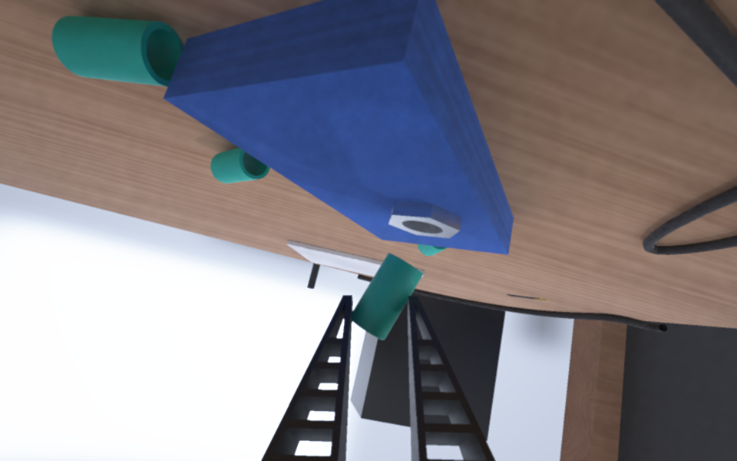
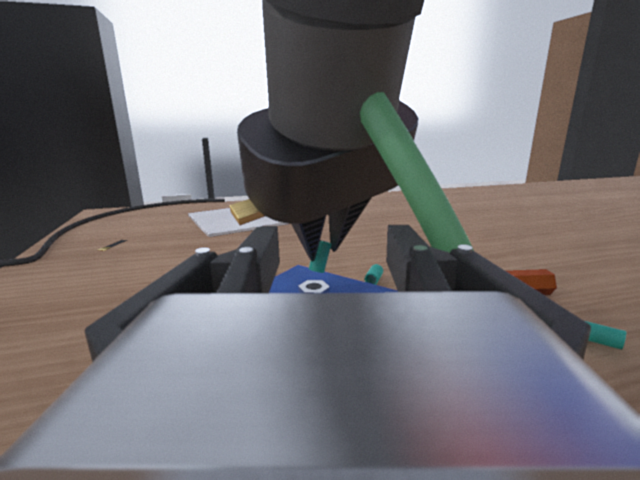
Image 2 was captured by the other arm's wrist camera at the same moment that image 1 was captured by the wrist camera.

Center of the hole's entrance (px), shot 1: [422, 227]
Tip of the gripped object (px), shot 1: [405, 263]
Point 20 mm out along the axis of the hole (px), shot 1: [408, 295]
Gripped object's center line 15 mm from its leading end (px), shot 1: [378, 309]
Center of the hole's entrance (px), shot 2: [313, 286]
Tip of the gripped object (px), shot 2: [316, 270]
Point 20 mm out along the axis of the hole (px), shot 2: [313, 259]
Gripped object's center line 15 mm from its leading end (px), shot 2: [321, 250]
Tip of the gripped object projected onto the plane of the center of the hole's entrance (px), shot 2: [316, 285]
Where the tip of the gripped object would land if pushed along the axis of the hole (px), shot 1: [413, 225]
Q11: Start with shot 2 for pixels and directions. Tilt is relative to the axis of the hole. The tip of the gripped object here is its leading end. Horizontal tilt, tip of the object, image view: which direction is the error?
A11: Left
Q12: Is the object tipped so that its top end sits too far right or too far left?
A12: right
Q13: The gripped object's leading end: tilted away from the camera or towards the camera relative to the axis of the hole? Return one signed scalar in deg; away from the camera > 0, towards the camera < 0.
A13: -13
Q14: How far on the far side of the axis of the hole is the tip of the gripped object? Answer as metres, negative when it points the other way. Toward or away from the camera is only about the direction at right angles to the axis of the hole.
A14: 0.0016
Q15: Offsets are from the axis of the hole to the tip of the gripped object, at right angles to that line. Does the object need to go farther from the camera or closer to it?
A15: Closer to the camera, by 1.6 mm.
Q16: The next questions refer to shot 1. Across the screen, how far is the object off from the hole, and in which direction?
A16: 2.5 mm to the left
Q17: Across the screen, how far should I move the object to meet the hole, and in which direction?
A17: 2.5 mm to the right
